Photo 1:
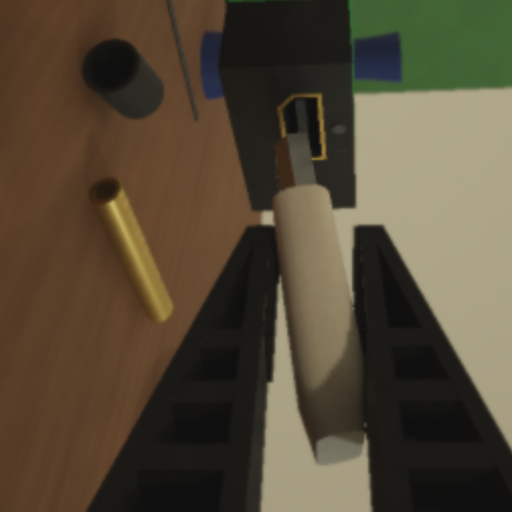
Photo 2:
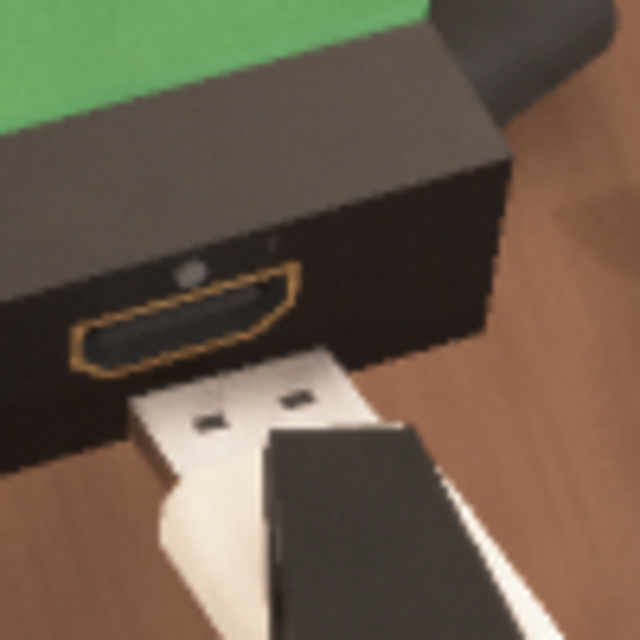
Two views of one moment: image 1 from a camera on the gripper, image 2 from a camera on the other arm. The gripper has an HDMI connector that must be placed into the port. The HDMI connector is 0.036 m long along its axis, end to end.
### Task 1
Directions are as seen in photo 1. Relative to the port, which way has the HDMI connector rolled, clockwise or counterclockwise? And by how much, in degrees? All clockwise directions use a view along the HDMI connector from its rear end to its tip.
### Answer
3° clockwise

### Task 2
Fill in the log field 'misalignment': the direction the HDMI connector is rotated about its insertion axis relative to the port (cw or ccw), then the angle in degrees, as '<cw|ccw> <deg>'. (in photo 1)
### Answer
cw 3

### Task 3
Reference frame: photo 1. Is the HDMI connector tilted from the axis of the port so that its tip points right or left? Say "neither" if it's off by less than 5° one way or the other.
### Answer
left

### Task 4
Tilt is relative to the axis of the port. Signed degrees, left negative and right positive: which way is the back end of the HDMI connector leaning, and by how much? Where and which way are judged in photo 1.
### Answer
+10°

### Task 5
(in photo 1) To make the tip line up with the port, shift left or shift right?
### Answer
right

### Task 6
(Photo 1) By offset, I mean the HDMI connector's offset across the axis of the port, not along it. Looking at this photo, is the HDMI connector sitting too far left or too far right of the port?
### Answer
It's sitting too far left.

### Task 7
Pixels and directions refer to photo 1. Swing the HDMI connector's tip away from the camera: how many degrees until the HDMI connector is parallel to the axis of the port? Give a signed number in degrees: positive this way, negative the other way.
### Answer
0

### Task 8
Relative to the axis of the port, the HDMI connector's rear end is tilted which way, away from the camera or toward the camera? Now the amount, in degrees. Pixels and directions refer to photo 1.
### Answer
0°
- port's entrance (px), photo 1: [302, 128]
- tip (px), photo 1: [291, 161]
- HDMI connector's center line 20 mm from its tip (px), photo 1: [314, 300]
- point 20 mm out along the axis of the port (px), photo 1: [300, 257]
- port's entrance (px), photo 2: [184, 325]
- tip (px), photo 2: [223, 397]
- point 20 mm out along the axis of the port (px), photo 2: [311, 555]
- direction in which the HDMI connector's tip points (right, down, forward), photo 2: [-0.43, -0.58, 0.69]
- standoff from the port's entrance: 5 mm
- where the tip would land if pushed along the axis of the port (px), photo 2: [191, 338]
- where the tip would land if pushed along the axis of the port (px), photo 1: [291, 131]
